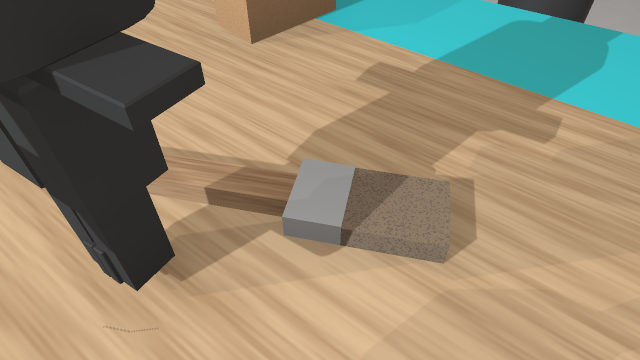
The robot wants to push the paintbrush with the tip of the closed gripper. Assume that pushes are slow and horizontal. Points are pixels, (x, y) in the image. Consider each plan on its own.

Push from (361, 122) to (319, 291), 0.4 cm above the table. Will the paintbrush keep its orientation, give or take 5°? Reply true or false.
false

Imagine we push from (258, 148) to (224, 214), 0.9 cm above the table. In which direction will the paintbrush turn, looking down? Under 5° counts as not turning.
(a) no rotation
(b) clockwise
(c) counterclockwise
c

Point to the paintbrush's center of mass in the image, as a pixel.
(288, 194)

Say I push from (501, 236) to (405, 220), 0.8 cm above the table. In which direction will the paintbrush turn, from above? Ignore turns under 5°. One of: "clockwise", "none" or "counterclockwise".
none

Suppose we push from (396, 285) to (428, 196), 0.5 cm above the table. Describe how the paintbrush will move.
It slides, and turns counterclockwise by about 25° (seen from above).

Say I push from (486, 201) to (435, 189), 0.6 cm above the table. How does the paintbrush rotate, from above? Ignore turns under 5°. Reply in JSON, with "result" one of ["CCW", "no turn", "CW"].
{"result": "no turn"}

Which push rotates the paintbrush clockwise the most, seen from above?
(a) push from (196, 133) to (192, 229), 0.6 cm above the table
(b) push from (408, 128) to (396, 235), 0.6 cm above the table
(b)

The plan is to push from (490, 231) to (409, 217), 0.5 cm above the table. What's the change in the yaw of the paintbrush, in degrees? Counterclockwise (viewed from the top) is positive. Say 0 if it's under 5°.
0
